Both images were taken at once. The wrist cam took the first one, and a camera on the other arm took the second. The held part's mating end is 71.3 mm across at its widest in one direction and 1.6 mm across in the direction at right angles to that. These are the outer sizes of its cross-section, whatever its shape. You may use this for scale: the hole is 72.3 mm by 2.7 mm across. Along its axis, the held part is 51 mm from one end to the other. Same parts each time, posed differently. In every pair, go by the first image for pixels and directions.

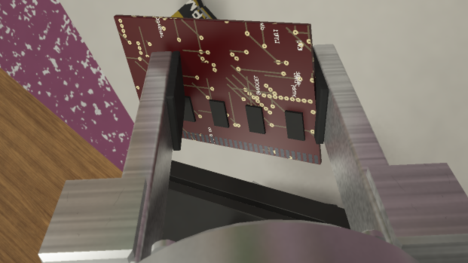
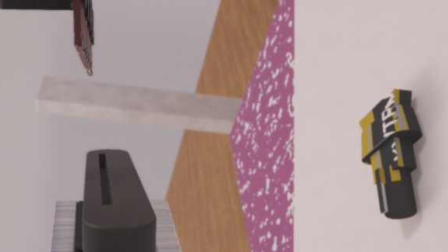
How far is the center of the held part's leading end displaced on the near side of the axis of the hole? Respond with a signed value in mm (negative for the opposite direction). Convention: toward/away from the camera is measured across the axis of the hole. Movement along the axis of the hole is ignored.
4.5
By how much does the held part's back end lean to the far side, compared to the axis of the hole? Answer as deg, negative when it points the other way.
3
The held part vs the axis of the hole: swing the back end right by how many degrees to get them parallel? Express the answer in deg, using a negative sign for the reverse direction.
5
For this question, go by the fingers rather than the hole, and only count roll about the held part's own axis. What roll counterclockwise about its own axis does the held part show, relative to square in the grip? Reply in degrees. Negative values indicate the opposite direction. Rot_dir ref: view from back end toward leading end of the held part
-28
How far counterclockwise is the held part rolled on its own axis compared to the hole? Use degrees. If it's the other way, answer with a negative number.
-2

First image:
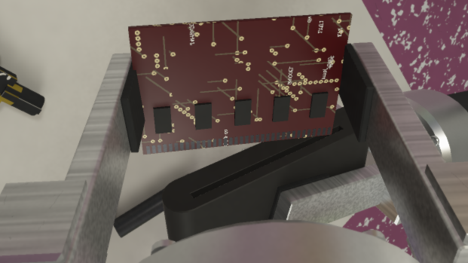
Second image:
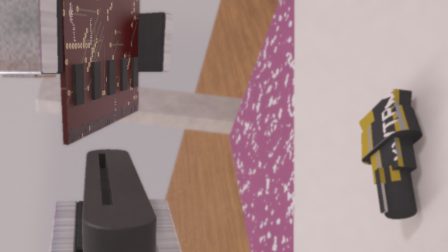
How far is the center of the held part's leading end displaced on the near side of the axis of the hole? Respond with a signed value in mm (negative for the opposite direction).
6.3
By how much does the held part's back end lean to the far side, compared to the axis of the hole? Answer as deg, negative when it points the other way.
1
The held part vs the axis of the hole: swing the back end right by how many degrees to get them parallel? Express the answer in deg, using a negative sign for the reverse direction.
-2
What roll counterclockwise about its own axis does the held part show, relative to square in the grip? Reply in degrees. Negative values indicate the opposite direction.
8
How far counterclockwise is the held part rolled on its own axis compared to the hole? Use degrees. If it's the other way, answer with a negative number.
-21

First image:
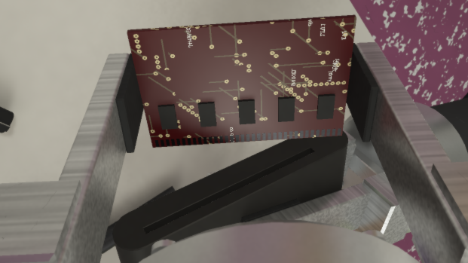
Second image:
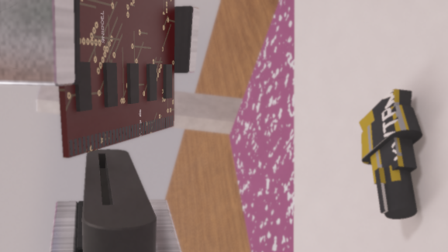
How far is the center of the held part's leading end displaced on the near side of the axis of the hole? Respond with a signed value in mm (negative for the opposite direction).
-11.5
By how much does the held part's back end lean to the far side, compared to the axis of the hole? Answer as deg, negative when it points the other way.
-2
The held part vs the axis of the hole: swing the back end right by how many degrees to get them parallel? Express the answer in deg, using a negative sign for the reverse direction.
1
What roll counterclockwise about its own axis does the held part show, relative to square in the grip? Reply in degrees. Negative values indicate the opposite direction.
0
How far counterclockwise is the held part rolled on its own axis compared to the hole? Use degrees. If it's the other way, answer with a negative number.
-29

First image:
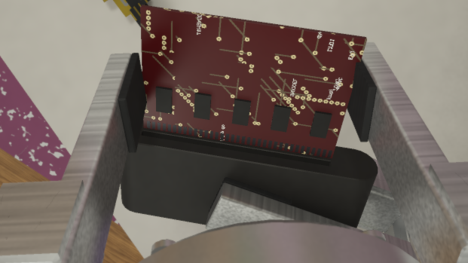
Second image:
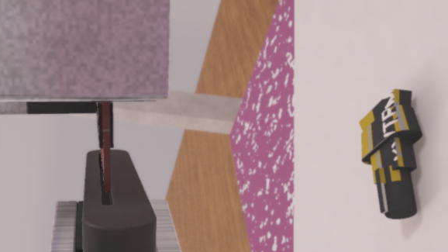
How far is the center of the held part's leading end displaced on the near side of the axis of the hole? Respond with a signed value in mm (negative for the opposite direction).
0.0
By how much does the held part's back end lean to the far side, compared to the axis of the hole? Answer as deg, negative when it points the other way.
0
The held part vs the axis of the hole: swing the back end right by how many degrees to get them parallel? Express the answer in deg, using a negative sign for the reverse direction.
0
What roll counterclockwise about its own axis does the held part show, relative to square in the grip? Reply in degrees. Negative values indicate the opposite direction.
-10
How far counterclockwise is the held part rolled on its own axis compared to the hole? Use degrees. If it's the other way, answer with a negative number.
0

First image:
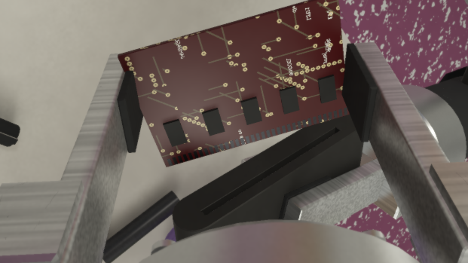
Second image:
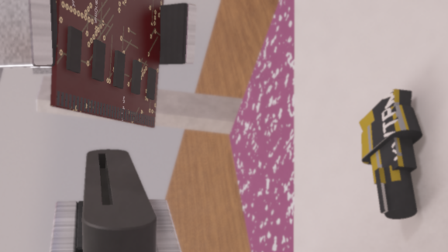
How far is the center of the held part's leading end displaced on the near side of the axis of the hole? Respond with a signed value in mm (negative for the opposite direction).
2.7
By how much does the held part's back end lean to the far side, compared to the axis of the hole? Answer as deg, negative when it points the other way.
-4
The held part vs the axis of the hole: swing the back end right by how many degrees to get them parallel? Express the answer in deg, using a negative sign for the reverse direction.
10
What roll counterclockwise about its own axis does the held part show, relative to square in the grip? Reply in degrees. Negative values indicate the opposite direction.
8
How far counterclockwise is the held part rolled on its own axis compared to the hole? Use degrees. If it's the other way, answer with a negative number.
-29
